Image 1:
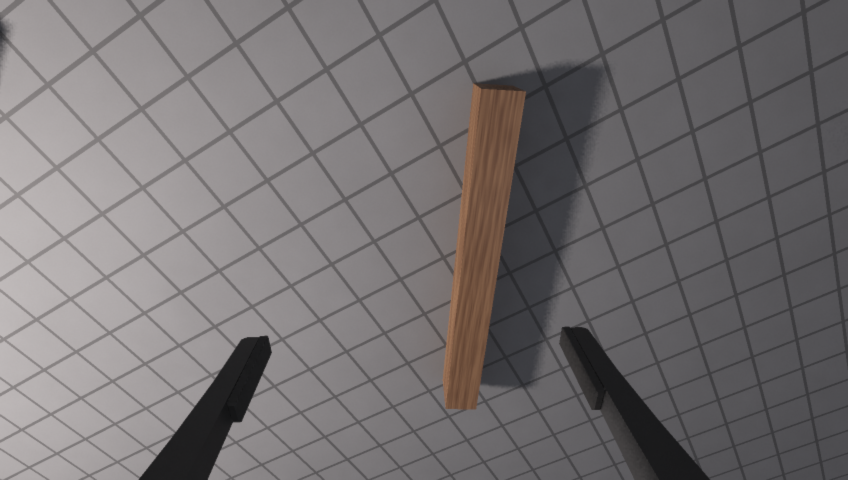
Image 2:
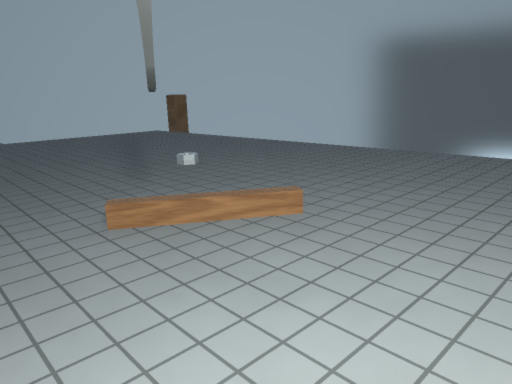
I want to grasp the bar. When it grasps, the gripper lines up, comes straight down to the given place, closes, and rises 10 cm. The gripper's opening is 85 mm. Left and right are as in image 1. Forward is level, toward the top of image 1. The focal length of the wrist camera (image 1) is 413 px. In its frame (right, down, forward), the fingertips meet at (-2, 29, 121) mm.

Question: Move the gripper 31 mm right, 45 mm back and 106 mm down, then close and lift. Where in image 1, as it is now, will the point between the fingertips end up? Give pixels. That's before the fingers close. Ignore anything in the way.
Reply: (468, 279)

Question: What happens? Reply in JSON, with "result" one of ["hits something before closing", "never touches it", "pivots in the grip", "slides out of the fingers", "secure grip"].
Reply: {"result": "never touches it"}

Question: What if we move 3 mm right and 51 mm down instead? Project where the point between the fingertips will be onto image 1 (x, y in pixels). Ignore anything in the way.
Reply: (423, 256)

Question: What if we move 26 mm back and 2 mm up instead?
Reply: (417, 409)

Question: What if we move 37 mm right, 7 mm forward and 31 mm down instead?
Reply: (517, 264)

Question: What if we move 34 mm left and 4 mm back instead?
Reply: (300, 352)
